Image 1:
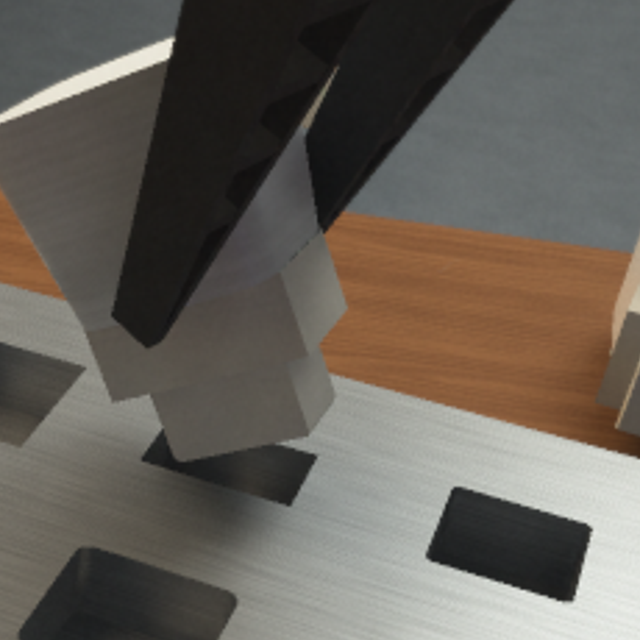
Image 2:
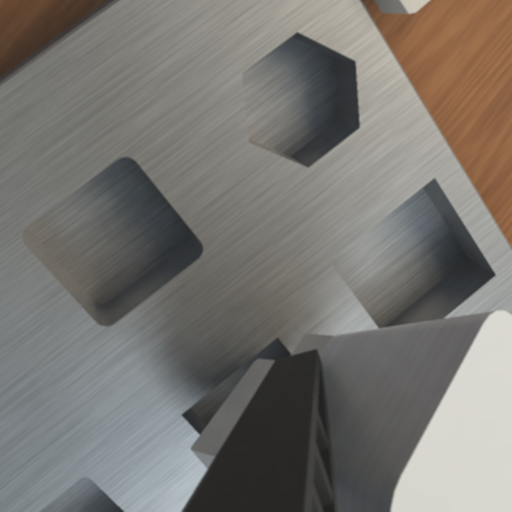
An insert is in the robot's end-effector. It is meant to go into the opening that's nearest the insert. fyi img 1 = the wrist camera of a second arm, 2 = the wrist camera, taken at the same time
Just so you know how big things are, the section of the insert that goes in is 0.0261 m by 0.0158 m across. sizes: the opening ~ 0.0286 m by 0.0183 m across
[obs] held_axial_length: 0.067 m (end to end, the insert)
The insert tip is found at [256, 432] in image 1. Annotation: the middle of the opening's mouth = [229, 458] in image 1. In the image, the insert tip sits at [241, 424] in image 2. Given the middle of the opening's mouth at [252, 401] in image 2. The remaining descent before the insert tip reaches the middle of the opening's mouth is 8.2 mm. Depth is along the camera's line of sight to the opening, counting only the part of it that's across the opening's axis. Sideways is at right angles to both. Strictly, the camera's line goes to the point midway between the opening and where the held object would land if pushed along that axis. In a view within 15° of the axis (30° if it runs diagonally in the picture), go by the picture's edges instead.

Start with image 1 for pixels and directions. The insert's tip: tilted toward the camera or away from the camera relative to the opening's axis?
toward

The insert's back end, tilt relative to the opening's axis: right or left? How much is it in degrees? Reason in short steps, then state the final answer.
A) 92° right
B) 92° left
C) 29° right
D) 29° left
Tip at [256, 432]
50 mm back along its center line: [160, 166]
If it were straight, that would be at [309, 168]
The difference has a component of 149.6 px left
At about 6.16 px/mm, that's 149.6 / 6.16 = 24.3 mm
Its back end leans asin(24.3 / 50) = 29° that way, so its tip points right
=> D

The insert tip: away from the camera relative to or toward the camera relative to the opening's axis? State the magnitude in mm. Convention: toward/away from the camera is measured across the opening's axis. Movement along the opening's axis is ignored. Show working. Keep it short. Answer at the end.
Image 1: tip at [256, 432], opening at [229, 458]
Image 2: tip at [241, 424], opening at [252, 401]
Let g be the gap along the axis, d the offset away from image 1's camera, and s the offset to the right in image 1
s ≈ 3.9 mm
In image 1 it looks 5.4 mm out along the axis: 0.83 g + 0.55 d = 5.4
In image 2 it looks 3.3 mm out along the axis: 0.5 g + 0.8 d + 0.34 s = 3.3
Solving: g = 8.3 mm, d = -2.7 mm
=> toward, 2.7 mm

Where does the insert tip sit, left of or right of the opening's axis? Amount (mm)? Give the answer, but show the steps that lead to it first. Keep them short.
Tip at [256, 432], opening at [229, 458]
Gap along the axis ≈ 8.2 mm
Pushed straight in, it lands at [249, 469]
Its miss has a component of 21.4 px right
Scale that way ≈ 5.52 px/mm
Offset = 21.4 / 5.52 = 3.9 mm
=> right, 3.9 mm

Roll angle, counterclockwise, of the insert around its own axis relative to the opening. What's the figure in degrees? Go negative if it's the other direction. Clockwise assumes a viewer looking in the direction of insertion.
-1

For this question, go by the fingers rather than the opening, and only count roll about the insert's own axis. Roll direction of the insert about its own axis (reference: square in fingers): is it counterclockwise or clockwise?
counterclockwise

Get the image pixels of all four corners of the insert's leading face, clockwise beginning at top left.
[209, 428], [333, 401], [308, 436], [180, 462]

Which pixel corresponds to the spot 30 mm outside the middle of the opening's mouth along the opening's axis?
[256, 314]

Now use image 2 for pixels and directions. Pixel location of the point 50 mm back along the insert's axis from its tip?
[414, 459]

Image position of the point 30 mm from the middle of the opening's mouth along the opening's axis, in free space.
[286, 467]

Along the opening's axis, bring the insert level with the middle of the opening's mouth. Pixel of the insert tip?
[233, 408]
